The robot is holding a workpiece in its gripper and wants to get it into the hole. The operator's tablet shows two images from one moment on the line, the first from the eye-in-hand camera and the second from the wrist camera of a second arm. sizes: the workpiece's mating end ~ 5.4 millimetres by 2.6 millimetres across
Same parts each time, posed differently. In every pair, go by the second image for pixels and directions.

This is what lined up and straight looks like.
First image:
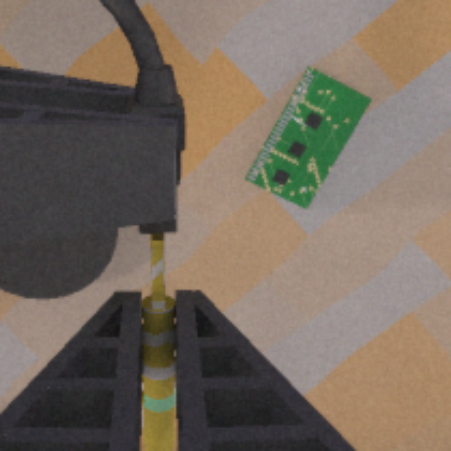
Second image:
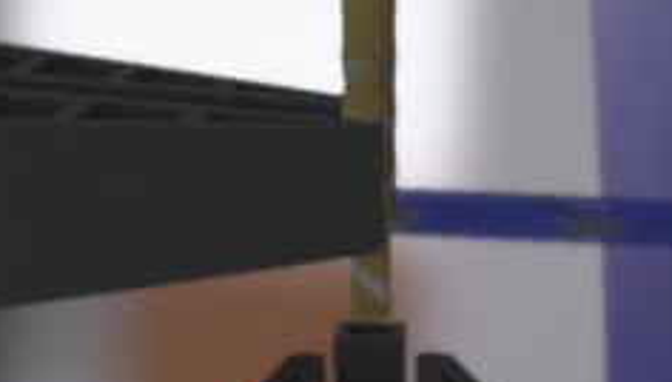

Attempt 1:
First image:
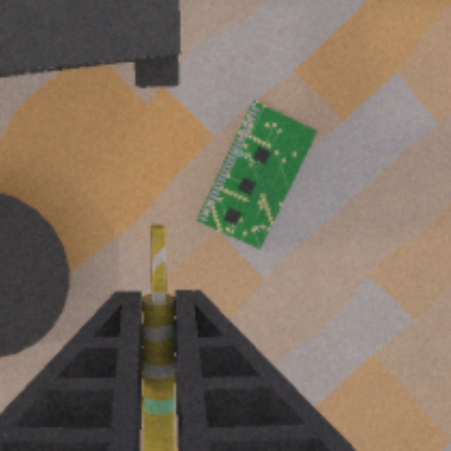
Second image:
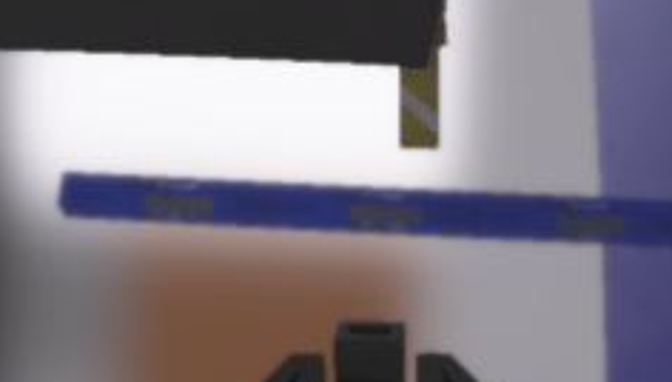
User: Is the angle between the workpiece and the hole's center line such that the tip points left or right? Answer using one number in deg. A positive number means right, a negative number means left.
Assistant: 0
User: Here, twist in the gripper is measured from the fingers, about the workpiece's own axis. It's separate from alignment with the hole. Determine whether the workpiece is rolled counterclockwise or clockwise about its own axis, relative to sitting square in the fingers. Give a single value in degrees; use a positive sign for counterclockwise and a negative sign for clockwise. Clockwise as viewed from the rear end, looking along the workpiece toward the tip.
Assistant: -5
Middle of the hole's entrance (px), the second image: (370, 329)
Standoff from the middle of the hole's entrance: 26.9 mm

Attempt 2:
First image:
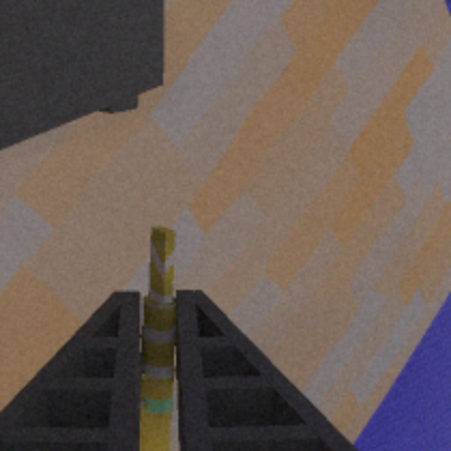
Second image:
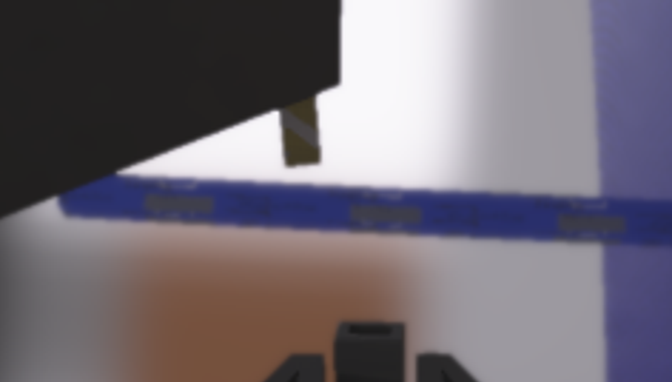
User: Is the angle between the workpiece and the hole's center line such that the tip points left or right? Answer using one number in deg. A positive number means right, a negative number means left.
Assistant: 3
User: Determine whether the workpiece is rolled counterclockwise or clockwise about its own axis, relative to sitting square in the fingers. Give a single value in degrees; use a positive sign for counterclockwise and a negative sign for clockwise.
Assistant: -32
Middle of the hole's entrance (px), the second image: (370, 329)
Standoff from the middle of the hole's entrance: 23.0 mm

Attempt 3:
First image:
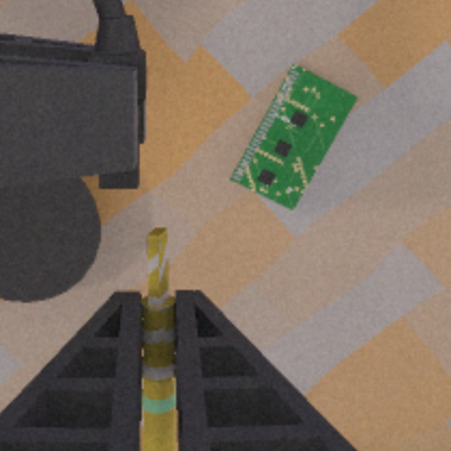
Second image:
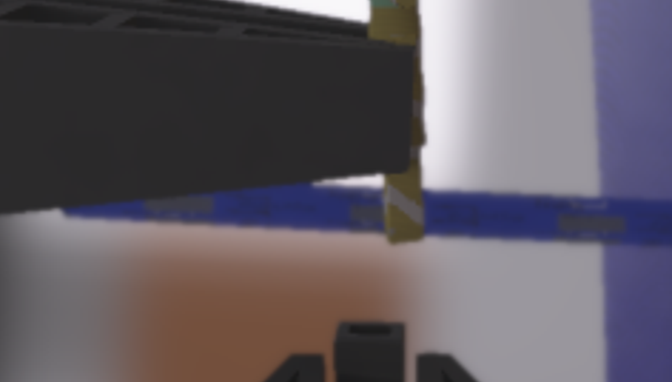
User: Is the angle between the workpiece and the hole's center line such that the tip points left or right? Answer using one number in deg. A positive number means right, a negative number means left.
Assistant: 3
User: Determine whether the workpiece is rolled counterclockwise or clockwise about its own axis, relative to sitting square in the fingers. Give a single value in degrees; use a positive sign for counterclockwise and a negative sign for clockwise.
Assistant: 19
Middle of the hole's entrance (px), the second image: (370, 329)
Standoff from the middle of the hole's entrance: 11.2 mm

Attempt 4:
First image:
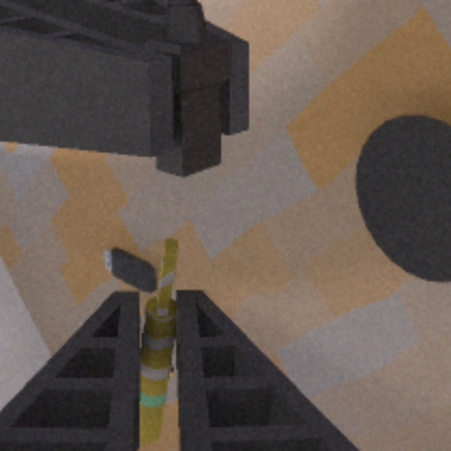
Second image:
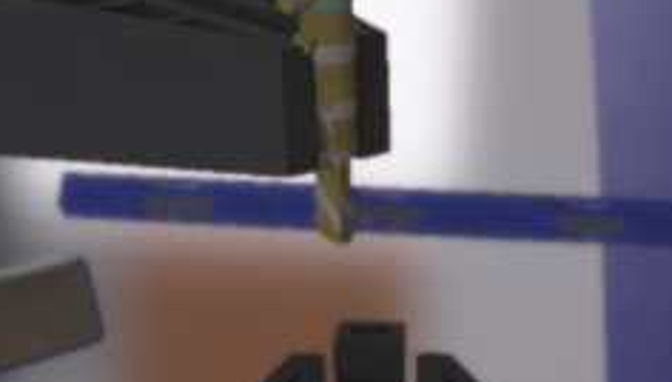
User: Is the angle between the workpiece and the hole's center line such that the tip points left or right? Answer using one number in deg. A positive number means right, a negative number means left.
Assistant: 1
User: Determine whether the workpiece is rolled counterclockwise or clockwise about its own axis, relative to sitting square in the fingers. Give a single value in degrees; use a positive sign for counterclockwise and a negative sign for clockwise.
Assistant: 3
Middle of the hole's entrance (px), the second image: (370, 329)
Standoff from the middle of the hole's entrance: 14.1 mm
